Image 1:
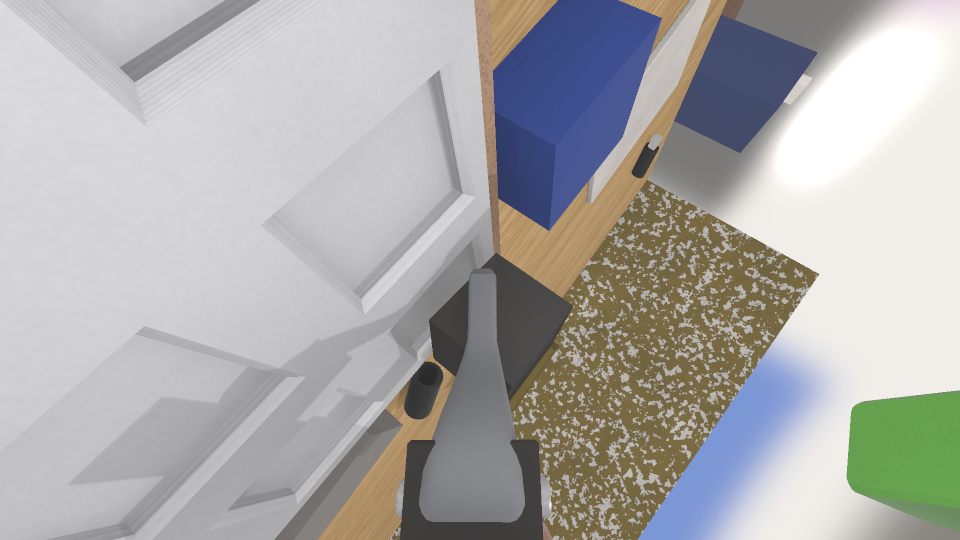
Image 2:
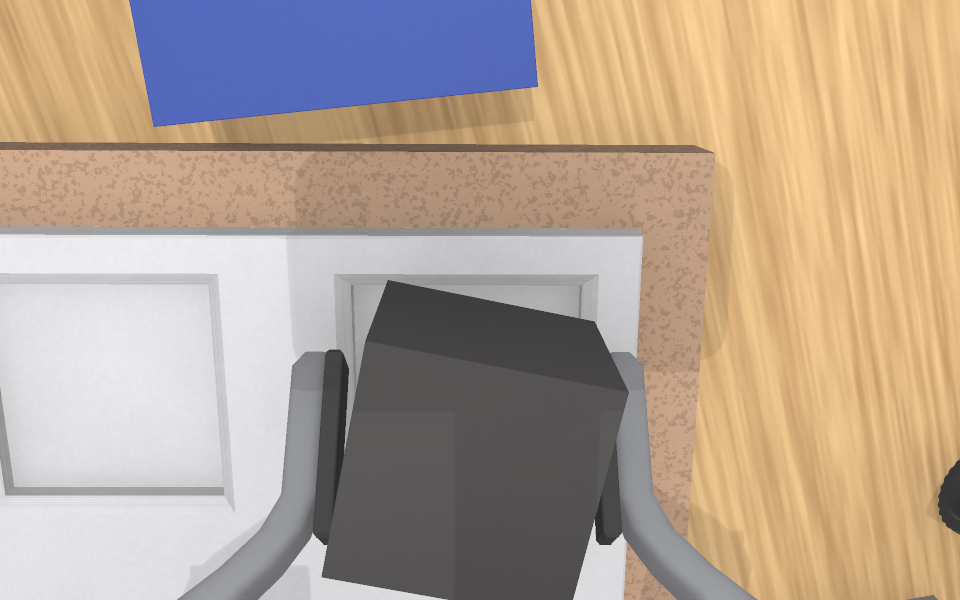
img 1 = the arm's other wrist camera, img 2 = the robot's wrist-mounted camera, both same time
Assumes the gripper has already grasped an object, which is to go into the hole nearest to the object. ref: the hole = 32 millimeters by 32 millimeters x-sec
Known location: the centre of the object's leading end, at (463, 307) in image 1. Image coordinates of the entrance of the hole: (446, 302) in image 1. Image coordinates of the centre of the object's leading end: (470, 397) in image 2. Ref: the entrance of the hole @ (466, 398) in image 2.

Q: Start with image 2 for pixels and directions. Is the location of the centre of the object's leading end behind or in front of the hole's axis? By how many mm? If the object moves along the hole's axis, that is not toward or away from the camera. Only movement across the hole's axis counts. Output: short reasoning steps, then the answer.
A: Image 2: leading end at (470, 397), hole at (466, 398)
Image 1: leading end at (463, 307), hole at (446, 302)
Let g be the gap along the axis, d the offset away from image 2's camera, and s the offset to the right in image 2
s ≈ 0.6 mm
In image 2 it looks -0.1 mm out along the axis: 0.36 g + 0.93 d - 0.01 s = -0.1
In image 1 it looks 4.9 mm out along the axis: 0.95 g - 0.05 d + 0.32 s = 4.9
Solving: g = 4.9 mm, d = -2.0 mm
Final answer: in front, 2.0 mm
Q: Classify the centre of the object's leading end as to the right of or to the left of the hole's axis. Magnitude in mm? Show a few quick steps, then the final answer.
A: Leading end at (470, 397), hole at (466, 398)
Gap along the axis ≈ 4.9 mm
Pushed straight in, it lands at (470, 385)
Its miss has a component of 4.0 px to the right
Scale that way ≈ 7.12 px/mm
Offset = 4.0 / 7.12 = 0.6 mm
Final answer: right, 0.6 mm
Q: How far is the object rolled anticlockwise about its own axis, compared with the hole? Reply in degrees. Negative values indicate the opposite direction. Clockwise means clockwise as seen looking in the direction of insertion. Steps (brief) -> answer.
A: Across its leading end, its midline runs from (369, 378) to (570, 417)
Matched to the hole, that would run from (367, 397) to (573, 397)
So it's rolled about 12° clockwise
Final answer: -12
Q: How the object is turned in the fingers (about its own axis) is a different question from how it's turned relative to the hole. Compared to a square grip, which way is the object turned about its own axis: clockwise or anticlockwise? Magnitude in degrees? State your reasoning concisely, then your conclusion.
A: Across its leading end, its midline runs from (369, 378) to (570, 417)
Square in the fingers, that would run from (367, 397) to (573, 397)
So it's rolled about 12° clockwise
Final answer: clockwise, 12°
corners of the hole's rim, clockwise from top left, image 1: (475, 239), (483, 283), (421, 355), (394, 330)
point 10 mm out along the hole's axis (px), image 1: (472, 322)
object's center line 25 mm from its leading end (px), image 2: (470, 482)
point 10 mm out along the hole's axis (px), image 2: (466, 426)
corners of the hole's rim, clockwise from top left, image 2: (348, 288), (583, 288), (575, 501), (356, 501)
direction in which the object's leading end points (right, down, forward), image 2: [-0.01, -0.26, 0.97]
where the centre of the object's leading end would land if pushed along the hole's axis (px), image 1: (450, 298)
